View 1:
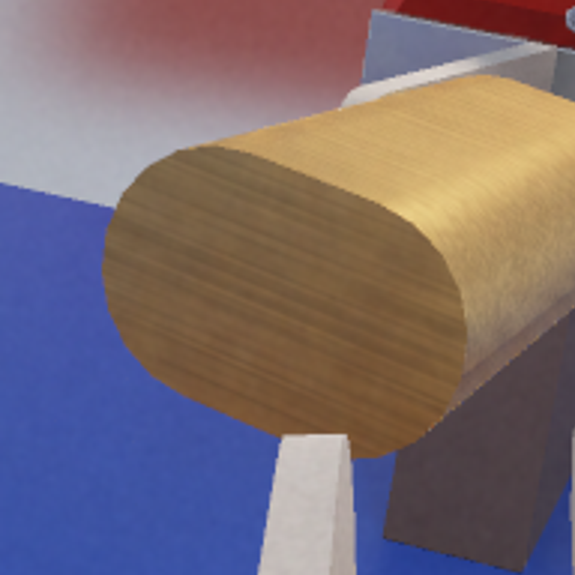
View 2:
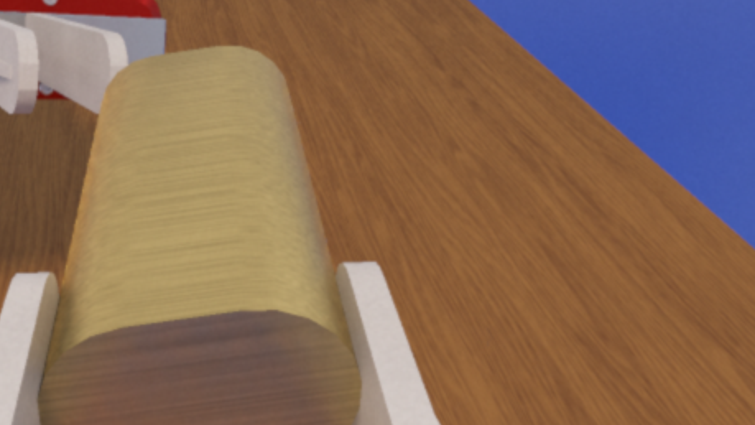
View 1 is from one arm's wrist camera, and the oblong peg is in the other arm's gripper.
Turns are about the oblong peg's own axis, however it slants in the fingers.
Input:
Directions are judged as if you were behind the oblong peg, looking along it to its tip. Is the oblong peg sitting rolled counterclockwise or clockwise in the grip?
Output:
Counterclockwise
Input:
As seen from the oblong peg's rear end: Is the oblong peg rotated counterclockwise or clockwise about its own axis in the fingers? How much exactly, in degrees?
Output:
Counterclockwise, 8°
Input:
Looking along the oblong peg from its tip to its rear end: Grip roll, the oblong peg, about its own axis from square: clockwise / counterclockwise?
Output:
Clockwise
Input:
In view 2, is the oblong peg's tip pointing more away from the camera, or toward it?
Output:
Away
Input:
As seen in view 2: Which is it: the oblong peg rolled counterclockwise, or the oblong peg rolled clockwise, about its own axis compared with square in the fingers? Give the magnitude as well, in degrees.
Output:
Counterclockwise, 8°
